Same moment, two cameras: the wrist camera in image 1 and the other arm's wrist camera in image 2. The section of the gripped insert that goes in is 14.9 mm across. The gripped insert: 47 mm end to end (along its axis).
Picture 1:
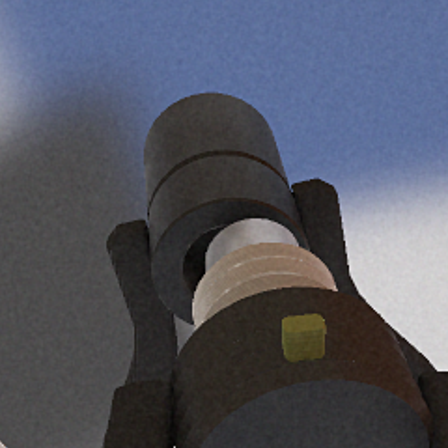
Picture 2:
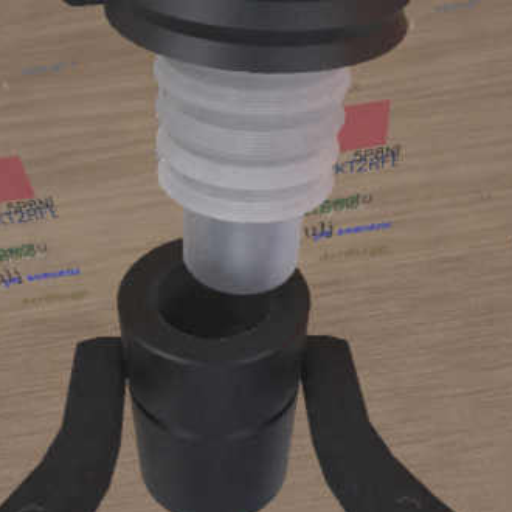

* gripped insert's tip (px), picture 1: (252, 259)
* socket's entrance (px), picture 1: (232, 270)
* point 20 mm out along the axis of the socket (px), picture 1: (247, 349)
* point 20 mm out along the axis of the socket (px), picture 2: (214, 157)
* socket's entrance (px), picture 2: (214, 292)
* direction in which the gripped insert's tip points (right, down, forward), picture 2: [-0.05, 0.69, 0.72]
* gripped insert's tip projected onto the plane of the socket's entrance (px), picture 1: (250, 249)
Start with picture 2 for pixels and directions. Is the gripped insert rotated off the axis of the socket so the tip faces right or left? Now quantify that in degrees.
1° left
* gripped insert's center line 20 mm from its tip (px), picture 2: (249, 114)
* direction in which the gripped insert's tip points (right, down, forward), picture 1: [-0.18, -0.65, 0.74]
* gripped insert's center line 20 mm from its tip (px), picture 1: (273, 335)
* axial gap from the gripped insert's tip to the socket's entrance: 2.9 mm
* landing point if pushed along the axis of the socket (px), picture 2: (239, 276)
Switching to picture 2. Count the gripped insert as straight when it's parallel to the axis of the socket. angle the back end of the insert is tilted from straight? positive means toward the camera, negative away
-2°
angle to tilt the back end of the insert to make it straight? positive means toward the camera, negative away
+2°
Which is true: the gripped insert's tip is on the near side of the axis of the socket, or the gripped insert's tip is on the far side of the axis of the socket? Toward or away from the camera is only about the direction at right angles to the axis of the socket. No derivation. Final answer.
far side
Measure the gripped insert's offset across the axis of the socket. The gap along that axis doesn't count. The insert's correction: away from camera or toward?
Toward the camera.
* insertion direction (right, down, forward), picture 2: [-0.02, 0.66, 0.75]
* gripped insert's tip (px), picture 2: (240, 259)
